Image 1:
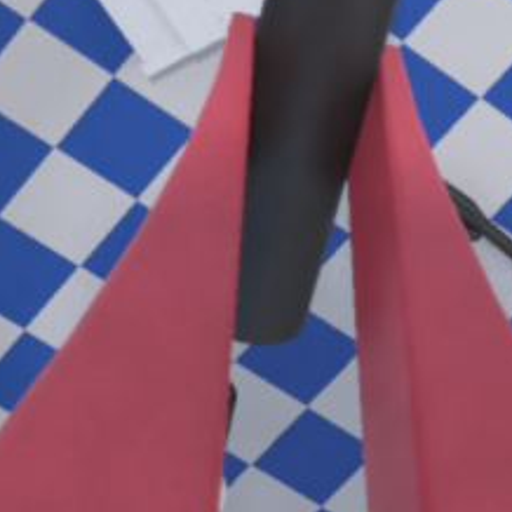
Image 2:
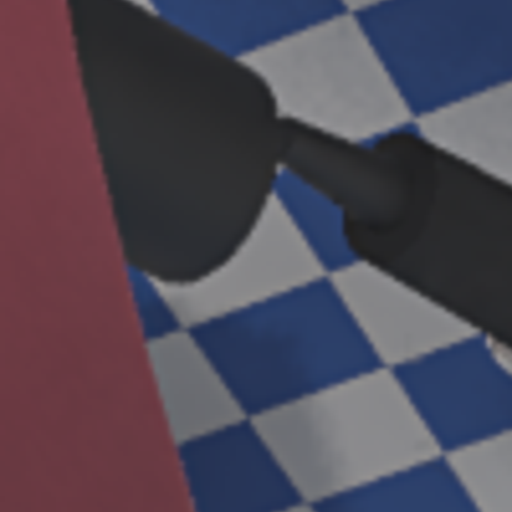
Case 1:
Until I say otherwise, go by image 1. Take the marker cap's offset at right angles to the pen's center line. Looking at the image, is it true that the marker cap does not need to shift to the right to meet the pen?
Yes
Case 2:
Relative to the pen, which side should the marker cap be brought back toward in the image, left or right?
Left
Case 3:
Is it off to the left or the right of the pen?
right
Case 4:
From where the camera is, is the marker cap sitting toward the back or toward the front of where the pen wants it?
front
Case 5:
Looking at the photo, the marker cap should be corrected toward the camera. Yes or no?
No
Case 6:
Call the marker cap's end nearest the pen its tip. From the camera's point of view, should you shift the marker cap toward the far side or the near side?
The far side
